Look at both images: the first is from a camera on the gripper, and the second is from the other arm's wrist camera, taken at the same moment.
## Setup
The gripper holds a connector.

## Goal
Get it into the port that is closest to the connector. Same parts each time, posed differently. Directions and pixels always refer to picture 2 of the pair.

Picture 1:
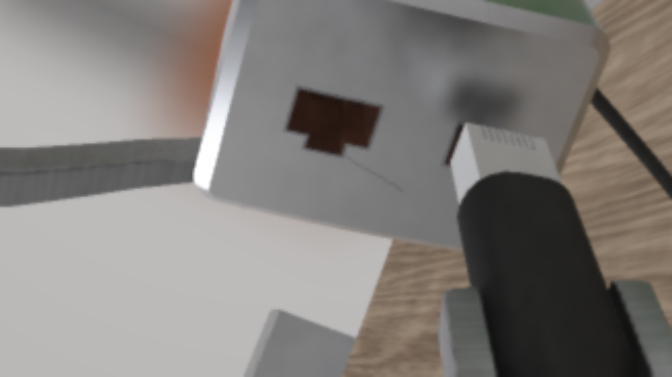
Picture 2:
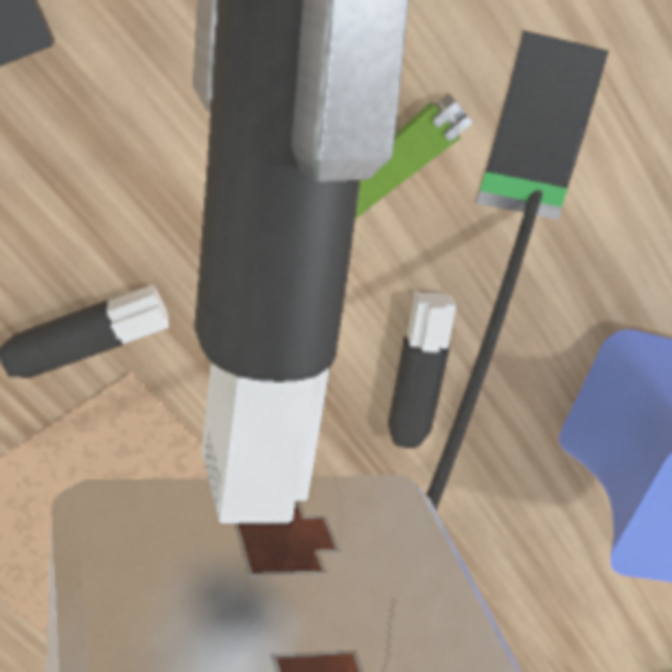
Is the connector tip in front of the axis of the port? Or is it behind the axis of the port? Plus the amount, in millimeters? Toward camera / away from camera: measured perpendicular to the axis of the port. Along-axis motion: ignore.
In front, 2.7 mm
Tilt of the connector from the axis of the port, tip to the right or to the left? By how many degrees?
Left, 0.1°
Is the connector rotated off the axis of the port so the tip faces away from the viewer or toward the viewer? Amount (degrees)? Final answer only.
Away, 0.4°
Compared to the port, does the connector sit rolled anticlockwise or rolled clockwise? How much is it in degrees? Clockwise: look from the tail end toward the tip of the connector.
Clockwise, 0.3°
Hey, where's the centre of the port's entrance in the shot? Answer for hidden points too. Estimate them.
(275, 535)

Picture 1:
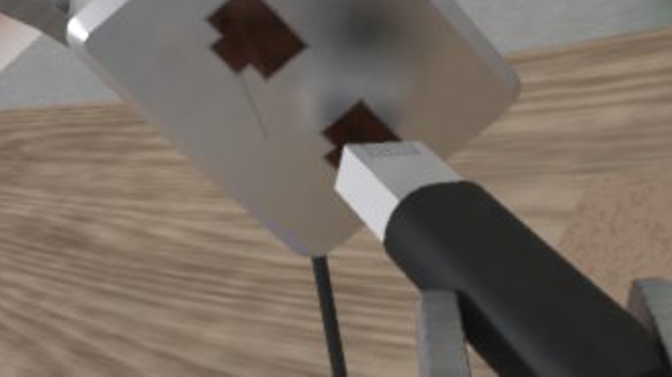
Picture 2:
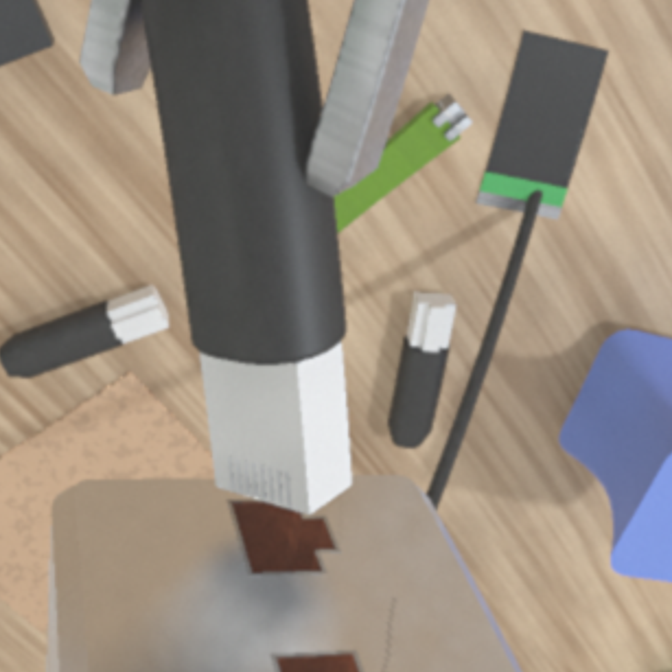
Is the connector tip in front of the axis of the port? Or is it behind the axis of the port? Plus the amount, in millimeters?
In front, 0.1 mm
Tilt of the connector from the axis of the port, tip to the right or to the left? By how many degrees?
Right, 12.6°
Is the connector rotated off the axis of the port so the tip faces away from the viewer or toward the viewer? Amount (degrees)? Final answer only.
Toward, 5.3°
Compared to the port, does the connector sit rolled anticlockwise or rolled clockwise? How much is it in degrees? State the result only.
Anticlockwise, 38.9°
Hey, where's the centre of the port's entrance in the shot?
(275, 535)

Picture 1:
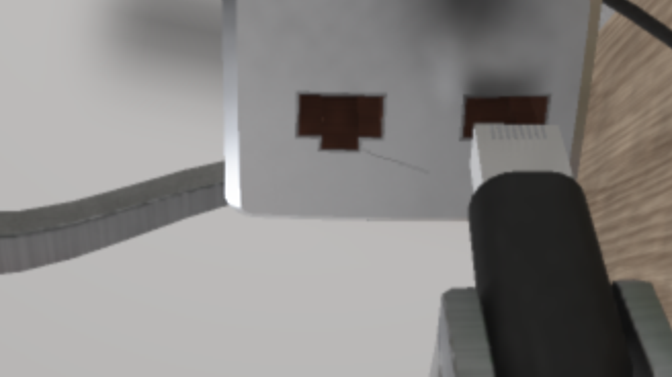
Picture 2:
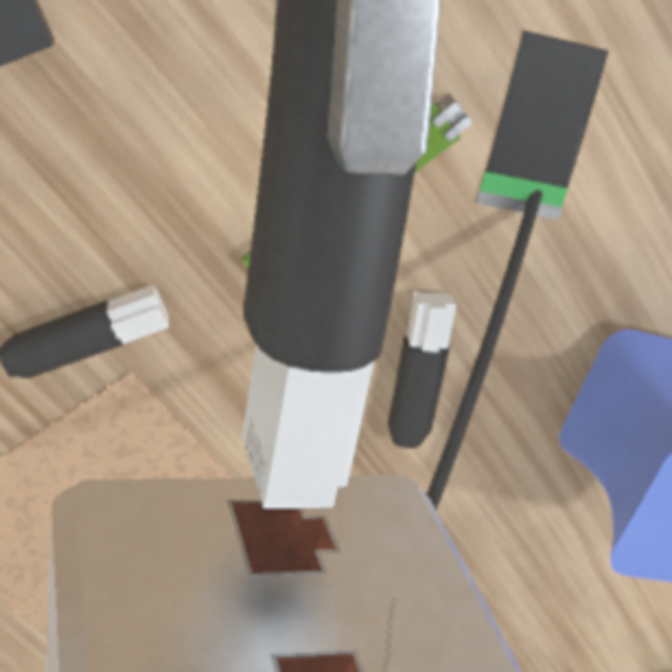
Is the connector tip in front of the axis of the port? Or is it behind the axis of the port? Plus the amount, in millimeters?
Behind, 0.2 mm
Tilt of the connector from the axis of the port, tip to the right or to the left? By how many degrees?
Left, 1.7°
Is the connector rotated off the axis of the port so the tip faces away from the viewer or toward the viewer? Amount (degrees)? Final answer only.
Away, 1.8°
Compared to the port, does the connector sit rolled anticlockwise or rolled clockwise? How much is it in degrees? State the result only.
0.0°
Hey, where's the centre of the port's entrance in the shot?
(275, 535)

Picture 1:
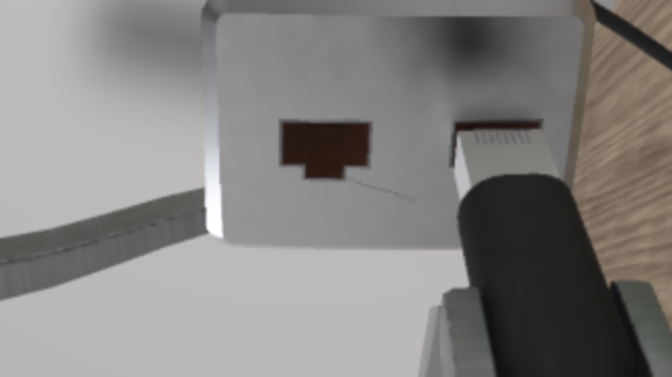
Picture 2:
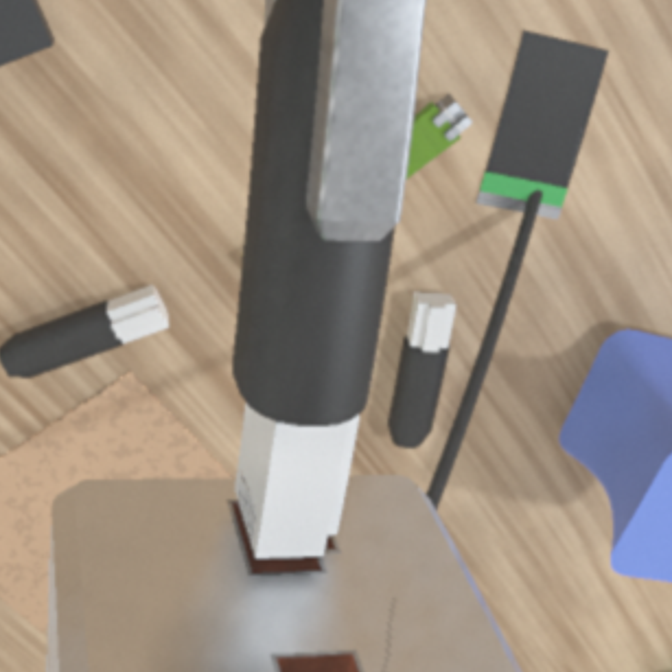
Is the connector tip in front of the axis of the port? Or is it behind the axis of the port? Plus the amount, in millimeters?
0.0 mm
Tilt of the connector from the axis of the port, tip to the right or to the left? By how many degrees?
0.0°
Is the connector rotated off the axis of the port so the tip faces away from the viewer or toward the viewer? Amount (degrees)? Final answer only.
0.0°
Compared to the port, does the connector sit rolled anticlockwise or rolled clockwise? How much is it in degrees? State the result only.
0.0°
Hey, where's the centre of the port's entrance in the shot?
(275, 535)
